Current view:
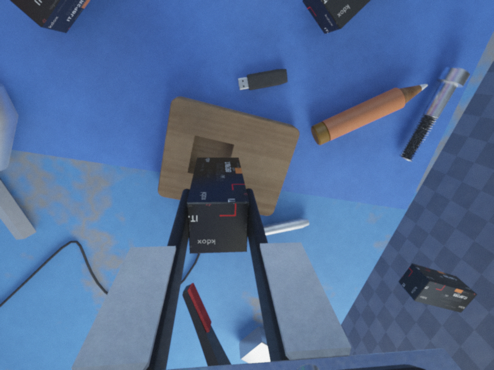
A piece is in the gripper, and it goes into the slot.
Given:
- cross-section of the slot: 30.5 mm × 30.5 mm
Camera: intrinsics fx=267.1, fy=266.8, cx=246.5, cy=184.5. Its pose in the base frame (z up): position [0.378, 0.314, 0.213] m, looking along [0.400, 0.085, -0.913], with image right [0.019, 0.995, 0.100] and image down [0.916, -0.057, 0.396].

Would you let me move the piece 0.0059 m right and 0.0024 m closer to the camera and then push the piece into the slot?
No. That move goes the wrong way. Turn the piece 13 deg clockwise, as seen from its rear end. Shift the piece 0.0059 m left and 0.0024 m closer to the camera. Then guide it straight in.

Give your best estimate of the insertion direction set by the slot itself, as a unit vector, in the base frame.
[0.00, 0.00, -1.00]

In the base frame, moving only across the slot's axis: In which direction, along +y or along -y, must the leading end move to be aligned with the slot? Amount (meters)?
-y, 0.0057 m

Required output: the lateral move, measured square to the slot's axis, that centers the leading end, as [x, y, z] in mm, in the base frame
[-3.0, -5.7, 0.0]

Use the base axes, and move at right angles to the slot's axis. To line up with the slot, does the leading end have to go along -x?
Yes

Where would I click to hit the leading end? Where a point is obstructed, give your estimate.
(218, 176)

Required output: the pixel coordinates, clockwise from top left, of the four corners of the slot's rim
(194, 135), (234, 144), (225, 180), (187, 172)

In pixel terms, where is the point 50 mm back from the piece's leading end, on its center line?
(218, 212)

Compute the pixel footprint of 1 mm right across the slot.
1.3

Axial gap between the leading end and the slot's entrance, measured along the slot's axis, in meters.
Can't tell exactly at this size: probably 0.0270 to 0.0490 m. A closer look would settle it.

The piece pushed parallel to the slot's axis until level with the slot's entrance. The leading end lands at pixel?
(218, 162)
